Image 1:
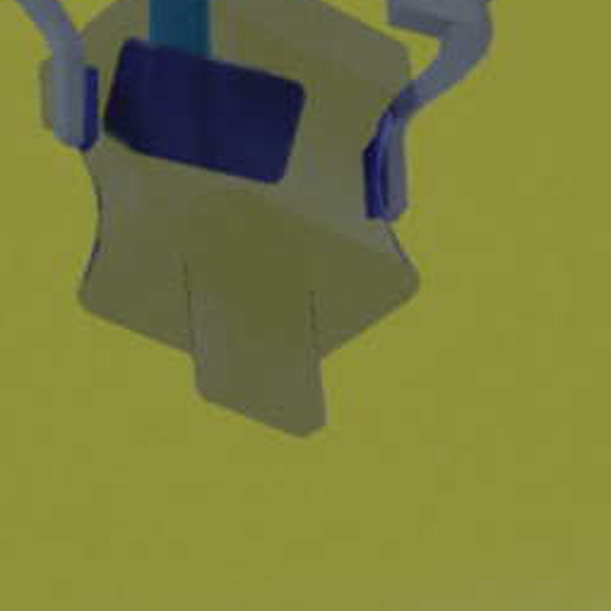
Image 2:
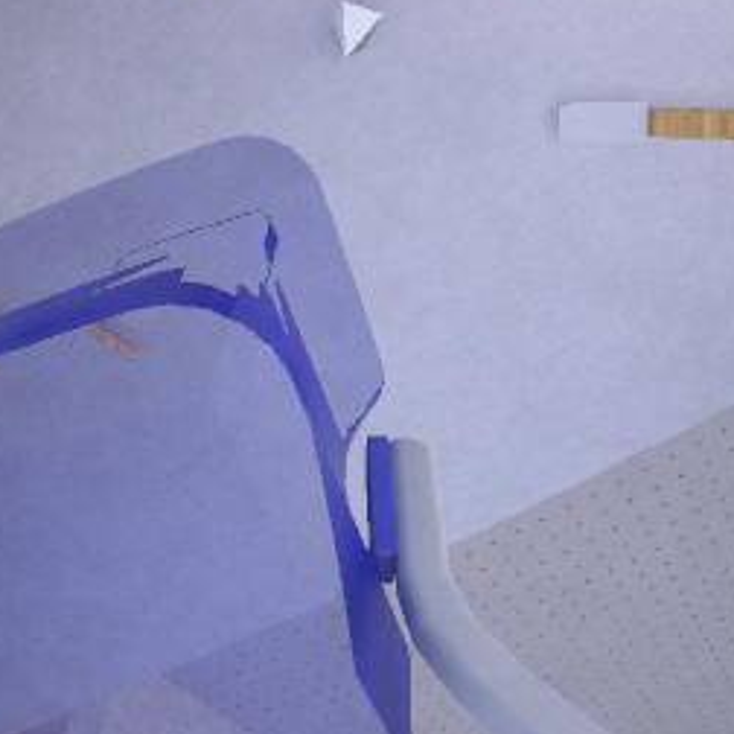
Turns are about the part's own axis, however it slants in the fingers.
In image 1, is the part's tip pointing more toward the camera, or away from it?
Toward
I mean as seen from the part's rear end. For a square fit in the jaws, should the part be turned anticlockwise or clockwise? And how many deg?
Clockwise, 18 degrees
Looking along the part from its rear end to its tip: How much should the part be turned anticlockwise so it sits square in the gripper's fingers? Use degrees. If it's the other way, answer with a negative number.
-18
